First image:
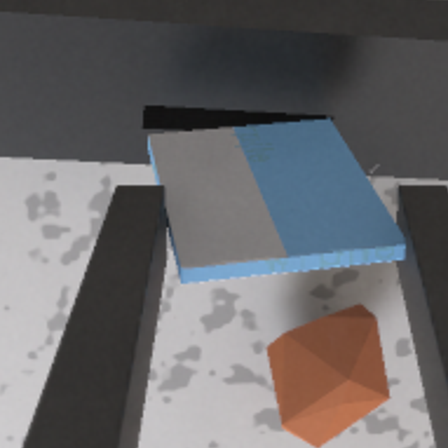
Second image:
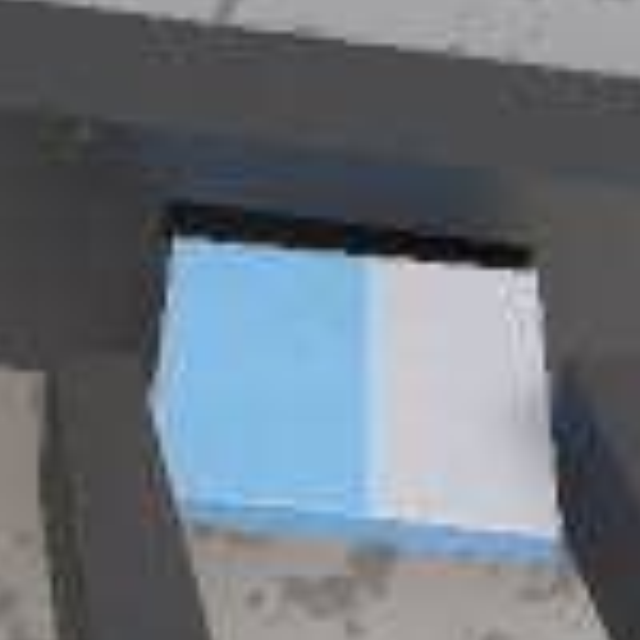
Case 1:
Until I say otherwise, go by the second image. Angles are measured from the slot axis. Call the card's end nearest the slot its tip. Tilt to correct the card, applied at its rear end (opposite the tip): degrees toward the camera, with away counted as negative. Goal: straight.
-2°
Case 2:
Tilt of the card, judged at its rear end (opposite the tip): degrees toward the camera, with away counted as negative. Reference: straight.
2°
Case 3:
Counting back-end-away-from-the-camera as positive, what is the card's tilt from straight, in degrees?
-2 degrees
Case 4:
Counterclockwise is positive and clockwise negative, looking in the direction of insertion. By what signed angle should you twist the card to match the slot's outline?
-6°
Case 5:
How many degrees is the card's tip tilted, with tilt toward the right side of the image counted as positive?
6°
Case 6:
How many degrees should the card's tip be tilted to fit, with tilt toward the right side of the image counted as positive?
-6°
